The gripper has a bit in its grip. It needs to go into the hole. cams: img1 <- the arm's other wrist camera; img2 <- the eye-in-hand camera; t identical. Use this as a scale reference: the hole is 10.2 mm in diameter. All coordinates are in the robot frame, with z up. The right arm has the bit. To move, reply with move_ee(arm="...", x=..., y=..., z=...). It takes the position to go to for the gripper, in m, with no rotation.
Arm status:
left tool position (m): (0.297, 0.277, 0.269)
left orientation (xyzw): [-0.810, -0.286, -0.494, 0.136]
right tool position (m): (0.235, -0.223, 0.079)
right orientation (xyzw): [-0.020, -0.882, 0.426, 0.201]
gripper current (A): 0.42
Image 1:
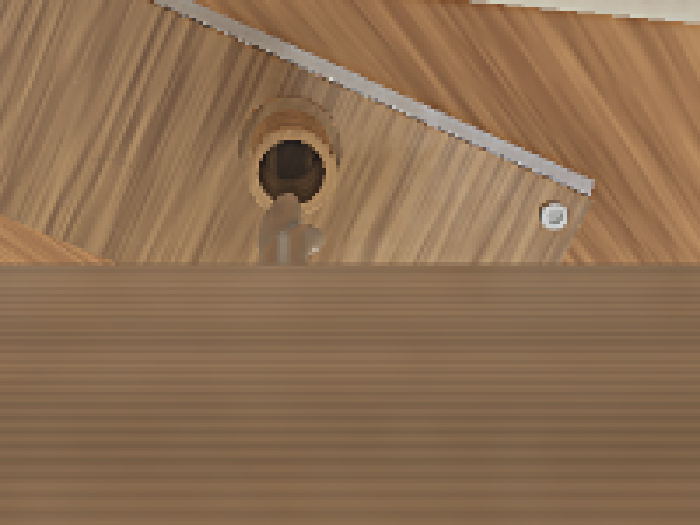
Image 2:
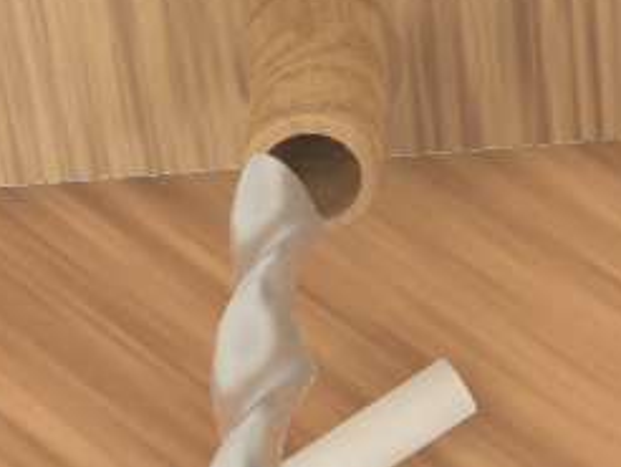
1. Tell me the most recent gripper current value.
0.42 A
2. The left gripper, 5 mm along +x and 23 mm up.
move_ee(arm="left", x=0.302, y=0.277, z=0.292)
